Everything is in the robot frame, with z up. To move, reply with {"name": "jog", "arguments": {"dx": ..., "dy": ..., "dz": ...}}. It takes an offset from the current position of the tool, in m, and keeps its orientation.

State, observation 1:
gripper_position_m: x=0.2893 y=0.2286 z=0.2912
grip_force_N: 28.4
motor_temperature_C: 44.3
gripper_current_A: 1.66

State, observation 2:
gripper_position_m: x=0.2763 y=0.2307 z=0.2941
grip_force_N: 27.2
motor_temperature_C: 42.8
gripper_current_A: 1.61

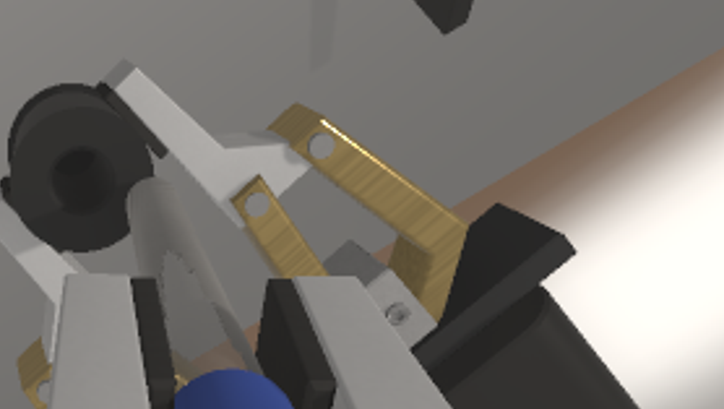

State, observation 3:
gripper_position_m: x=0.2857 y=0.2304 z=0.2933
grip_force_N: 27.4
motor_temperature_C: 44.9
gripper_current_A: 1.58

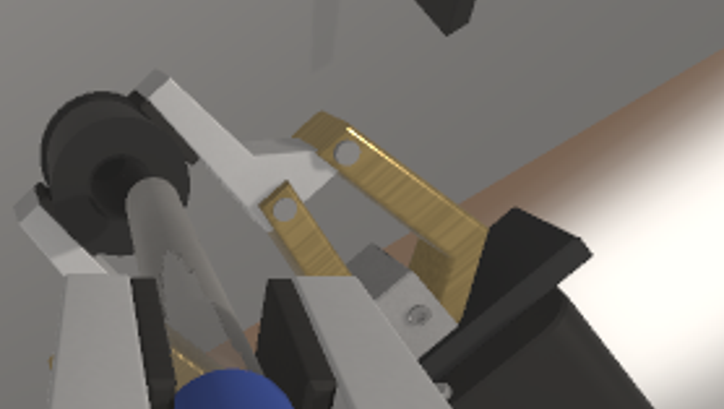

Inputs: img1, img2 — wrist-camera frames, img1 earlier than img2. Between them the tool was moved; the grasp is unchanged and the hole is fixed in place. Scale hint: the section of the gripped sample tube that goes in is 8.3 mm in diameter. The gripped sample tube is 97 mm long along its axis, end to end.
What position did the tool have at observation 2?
x=0.2763 y=0.2307 z=0.2941

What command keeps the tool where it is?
{"name": "jog", "arguments": {"dx": 0.0000, "dy": 0.0000, "dz": 0.0000}}
